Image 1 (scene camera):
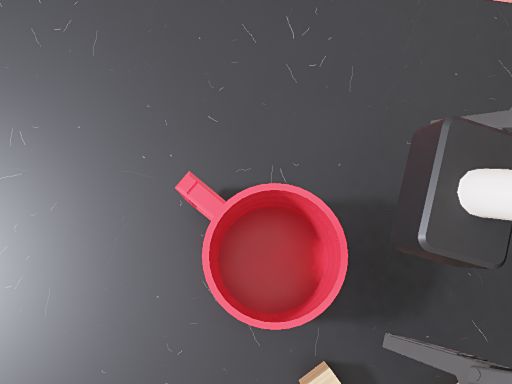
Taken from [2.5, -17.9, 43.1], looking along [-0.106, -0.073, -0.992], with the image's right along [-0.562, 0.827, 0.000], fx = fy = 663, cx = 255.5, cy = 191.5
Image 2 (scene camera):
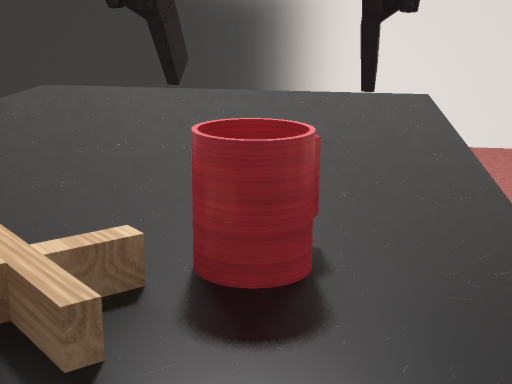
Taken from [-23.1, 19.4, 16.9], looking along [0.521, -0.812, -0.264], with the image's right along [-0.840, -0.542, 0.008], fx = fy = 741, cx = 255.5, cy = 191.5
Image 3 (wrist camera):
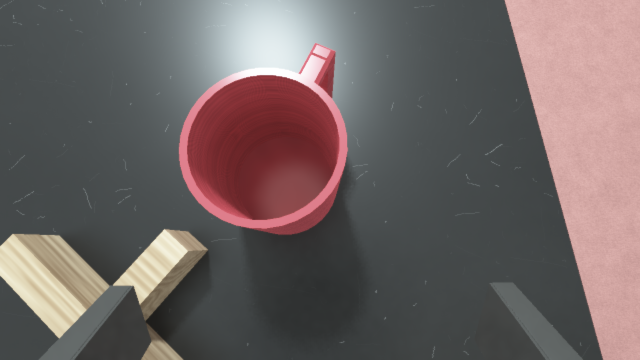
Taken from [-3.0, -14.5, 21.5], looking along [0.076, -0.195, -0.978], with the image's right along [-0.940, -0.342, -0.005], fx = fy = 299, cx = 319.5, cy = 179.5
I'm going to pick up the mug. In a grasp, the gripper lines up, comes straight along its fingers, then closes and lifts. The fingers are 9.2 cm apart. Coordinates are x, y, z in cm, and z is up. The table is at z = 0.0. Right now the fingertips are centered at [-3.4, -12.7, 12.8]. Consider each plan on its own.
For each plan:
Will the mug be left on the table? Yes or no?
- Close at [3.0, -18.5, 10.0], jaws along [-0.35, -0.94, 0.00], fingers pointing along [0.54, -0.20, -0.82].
Yes
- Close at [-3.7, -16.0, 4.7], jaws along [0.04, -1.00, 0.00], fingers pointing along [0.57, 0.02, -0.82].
Yes
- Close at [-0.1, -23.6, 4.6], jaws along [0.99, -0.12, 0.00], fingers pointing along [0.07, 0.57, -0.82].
No
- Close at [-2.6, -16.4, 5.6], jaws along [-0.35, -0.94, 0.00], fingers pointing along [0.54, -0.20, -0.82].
Yes
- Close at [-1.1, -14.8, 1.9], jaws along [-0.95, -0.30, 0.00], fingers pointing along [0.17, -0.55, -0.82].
Yes
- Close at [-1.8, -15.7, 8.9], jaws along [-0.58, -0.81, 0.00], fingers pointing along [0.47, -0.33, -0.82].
Yes
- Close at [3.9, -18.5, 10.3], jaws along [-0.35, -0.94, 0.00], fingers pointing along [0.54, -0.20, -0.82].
Yes
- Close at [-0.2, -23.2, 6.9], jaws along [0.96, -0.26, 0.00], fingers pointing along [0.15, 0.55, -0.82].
No
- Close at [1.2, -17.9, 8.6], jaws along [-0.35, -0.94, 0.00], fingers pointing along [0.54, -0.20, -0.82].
No
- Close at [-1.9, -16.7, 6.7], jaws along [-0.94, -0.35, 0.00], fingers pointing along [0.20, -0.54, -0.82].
Yes
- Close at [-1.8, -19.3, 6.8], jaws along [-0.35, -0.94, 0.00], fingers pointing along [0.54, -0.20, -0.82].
Yes
